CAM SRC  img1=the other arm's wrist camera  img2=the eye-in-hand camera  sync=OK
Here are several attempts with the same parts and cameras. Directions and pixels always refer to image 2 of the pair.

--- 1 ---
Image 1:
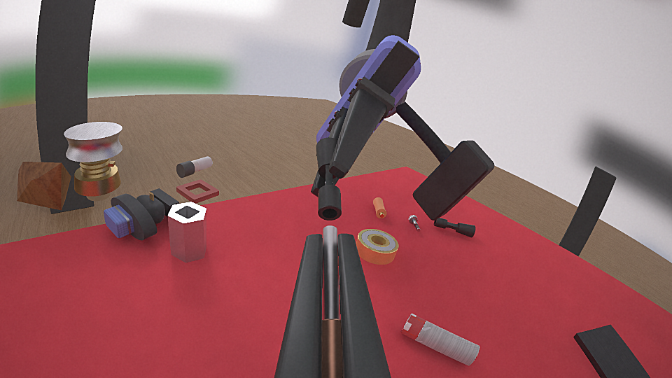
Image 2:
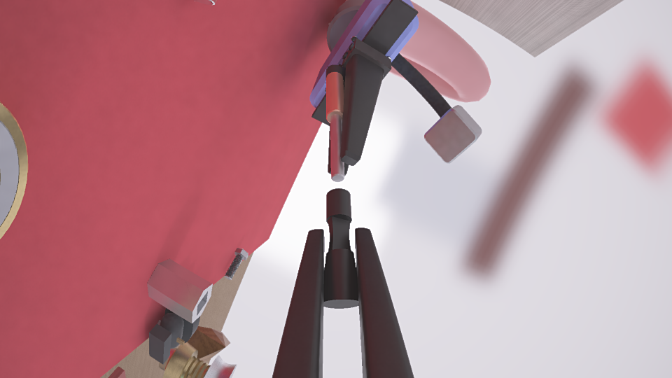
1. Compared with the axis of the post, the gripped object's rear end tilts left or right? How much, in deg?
0 degrees
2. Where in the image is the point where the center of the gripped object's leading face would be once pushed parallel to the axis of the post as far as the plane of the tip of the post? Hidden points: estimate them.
[337, 178]

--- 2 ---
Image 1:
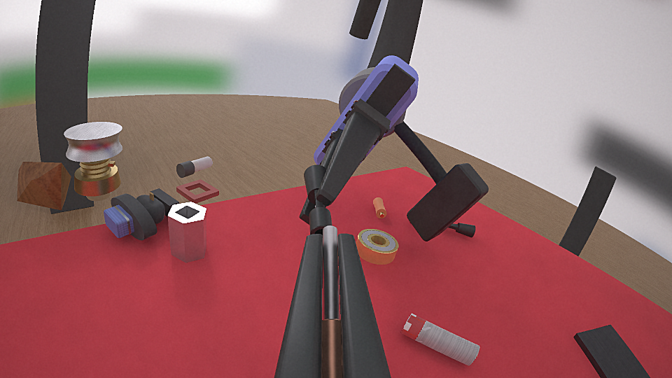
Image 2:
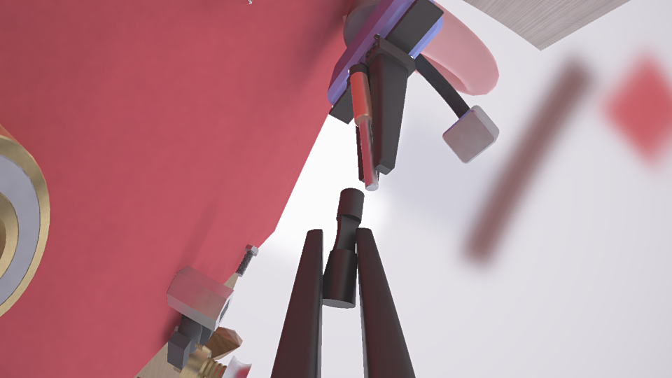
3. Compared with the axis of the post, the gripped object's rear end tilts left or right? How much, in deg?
Left, 10 degrees
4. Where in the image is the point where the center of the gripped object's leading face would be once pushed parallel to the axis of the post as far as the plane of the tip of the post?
[352, 187]

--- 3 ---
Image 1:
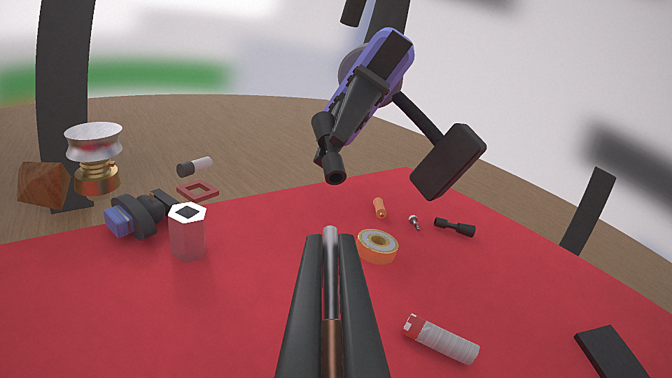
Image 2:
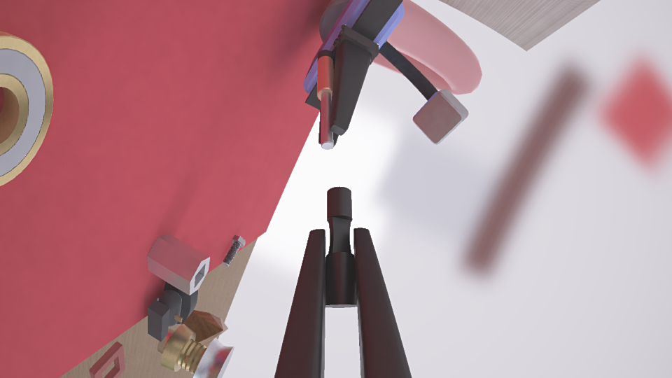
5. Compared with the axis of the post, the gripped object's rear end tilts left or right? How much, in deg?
Left, 1 degree
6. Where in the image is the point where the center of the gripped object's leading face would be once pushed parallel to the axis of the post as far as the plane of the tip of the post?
[336, 144]

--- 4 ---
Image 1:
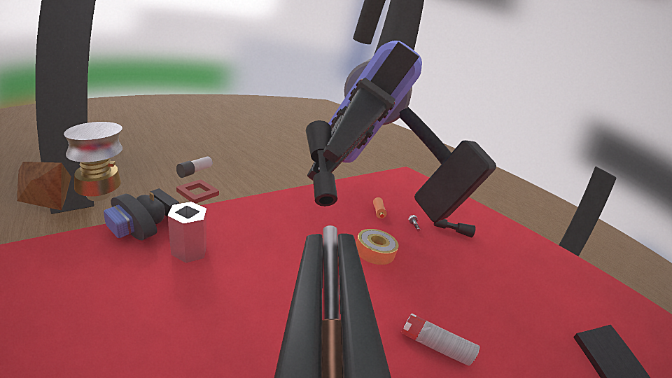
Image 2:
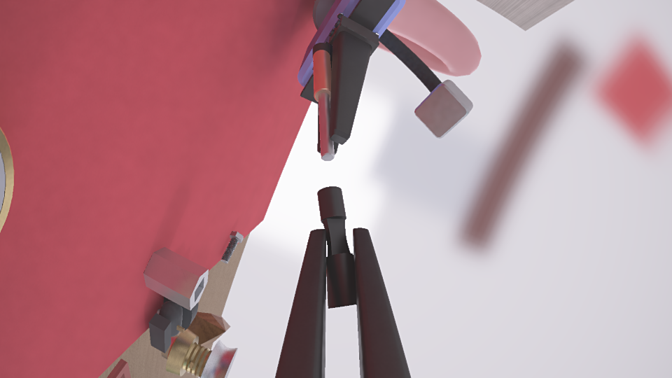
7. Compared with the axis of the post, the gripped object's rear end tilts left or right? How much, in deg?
Right, 5 degrees
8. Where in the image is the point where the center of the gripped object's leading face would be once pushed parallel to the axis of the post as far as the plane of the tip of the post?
[327, 160]

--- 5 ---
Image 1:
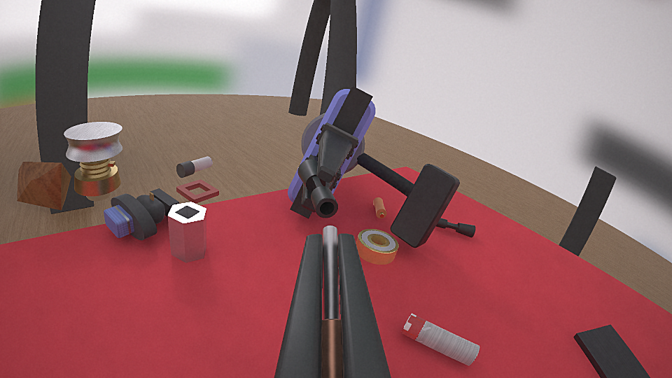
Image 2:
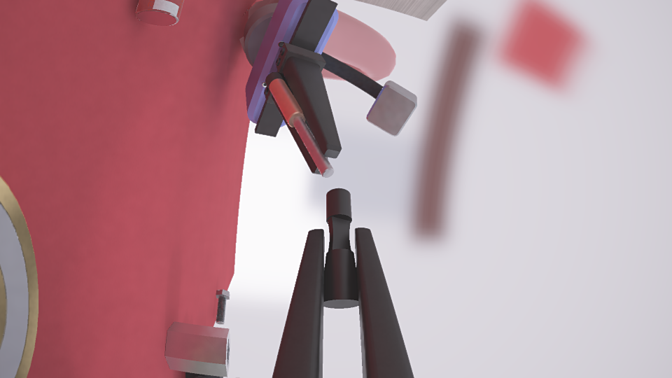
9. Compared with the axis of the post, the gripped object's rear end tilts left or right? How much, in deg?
Left, 23 degrees
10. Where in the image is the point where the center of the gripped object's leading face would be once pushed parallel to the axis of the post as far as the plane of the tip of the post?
[327, 175]
